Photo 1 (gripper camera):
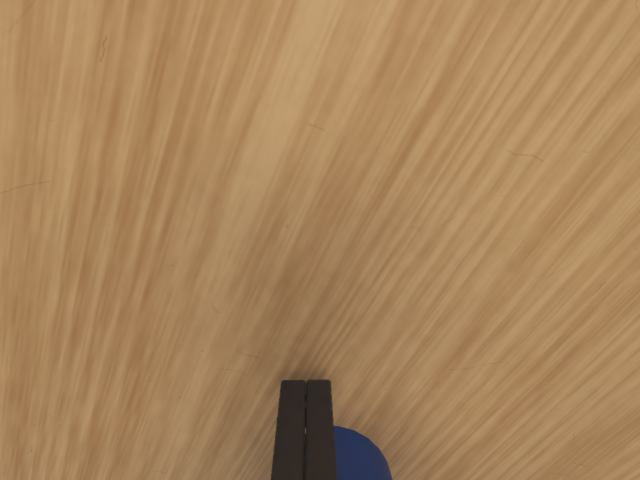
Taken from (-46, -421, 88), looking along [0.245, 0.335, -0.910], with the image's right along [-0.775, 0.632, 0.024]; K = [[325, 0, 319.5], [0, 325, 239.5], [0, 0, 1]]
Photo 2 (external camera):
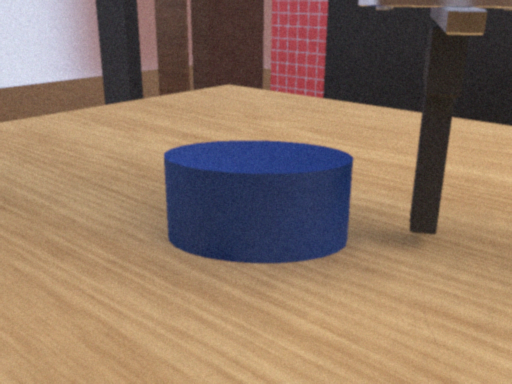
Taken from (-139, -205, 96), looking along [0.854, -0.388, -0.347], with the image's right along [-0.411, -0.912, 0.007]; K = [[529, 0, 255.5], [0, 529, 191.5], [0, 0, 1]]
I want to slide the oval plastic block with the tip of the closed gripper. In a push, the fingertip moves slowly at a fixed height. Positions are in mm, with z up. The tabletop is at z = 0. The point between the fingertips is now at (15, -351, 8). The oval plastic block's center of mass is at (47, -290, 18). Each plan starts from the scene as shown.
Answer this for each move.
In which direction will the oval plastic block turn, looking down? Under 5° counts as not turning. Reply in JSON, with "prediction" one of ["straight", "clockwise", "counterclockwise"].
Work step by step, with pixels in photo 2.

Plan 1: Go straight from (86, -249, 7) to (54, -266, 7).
Center of mass: (257, 197)
Path: (139, 204) to (196, 225)
Looking along the push, its line passes 18 mm right of the center of mass.
Pushing on the right turns it counterclockwise.
Answer: {"prediction": "counterclockwise"}

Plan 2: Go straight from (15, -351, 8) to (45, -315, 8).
Center of mass: (257, 197)
Path: (422, 225) to (311, 213)
Looking along the push, its line passes 15 mm right of the center of mass.
Pushing on the right turns it counterclockwise.
Answer: {"prediction": "counterclockwise"}
